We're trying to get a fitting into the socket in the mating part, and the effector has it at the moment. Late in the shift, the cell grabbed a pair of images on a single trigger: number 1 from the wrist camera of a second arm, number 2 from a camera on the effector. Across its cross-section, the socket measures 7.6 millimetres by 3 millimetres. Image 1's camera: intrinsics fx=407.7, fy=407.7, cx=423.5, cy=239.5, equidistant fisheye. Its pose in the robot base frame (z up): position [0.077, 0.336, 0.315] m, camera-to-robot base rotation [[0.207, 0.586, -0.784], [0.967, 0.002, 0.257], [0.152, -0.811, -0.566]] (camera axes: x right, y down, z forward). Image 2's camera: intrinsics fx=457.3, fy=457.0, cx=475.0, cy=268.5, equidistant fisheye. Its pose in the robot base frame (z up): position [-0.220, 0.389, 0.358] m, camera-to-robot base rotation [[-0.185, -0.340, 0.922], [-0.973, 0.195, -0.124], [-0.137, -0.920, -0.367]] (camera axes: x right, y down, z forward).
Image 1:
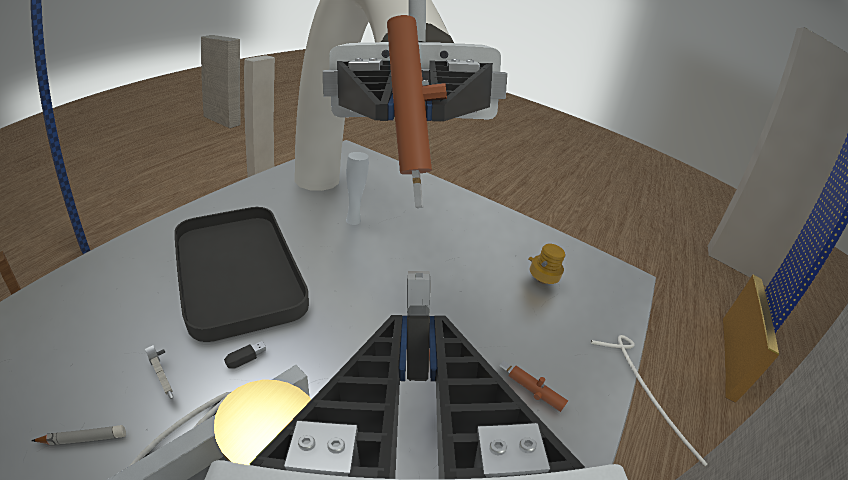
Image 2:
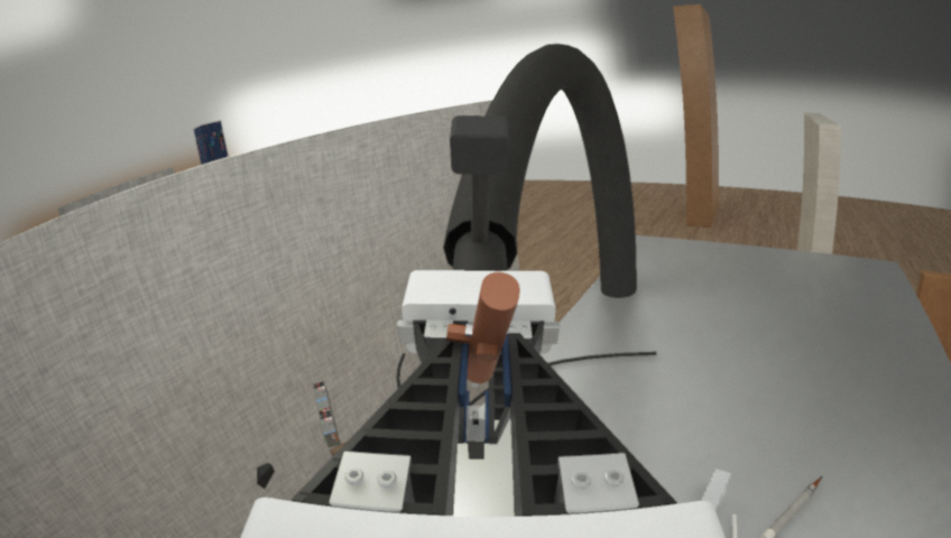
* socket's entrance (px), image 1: [418, 275]
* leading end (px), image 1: [419, 207]
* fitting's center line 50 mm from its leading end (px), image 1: [407, 82]
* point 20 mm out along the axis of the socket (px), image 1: [419, 226]
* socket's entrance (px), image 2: [475, 417]
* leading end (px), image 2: [475, 380]
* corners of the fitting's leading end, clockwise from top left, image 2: [473, 372], [479, 373], [477, 387], [472, 386]
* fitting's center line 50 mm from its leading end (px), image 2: [489, 331]
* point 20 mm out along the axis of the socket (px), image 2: [475, 400]
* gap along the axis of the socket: 27.9 mm
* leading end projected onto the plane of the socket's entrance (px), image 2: [476, 406]
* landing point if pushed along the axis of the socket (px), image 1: [418, 279]
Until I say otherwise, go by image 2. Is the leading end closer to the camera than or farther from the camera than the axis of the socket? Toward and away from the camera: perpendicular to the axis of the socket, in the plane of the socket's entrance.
farther
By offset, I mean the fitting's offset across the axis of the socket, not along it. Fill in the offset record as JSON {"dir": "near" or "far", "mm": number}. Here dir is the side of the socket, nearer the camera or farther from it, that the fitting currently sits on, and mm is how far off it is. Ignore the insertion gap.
{"dir": "far", "mm": 6.3}
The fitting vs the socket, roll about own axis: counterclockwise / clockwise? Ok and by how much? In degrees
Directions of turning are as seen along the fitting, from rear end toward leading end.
clockwise, 5 deg
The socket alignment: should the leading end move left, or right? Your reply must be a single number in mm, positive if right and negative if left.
-0.3
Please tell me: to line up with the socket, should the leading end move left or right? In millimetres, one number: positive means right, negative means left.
-0.3
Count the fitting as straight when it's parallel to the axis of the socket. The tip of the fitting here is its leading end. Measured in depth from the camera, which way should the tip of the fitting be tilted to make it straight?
Toward the camera
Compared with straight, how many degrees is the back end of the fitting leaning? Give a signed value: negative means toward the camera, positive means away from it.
-9°
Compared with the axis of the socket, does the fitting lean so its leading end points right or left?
left
